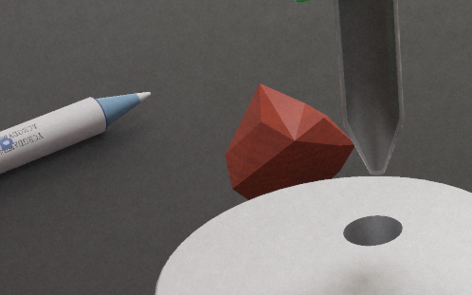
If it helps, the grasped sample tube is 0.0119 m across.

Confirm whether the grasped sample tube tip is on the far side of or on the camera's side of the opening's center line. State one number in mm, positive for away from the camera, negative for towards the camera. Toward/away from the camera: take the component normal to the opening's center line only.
-7

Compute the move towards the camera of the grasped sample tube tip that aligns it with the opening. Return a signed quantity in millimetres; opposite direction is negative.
-7

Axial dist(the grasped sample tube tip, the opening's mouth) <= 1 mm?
no

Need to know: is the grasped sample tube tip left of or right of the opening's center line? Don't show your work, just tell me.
right

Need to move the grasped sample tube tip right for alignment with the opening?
no
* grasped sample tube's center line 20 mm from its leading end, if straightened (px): (367, 78)
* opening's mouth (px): (372, 230)
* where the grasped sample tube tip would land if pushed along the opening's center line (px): (384, 246)
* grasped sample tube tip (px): (377, 171)

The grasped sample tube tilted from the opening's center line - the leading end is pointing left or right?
left
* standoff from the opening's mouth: 17 mm
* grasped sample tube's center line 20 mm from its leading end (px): (370, 77)
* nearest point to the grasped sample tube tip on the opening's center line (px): (364, 157)
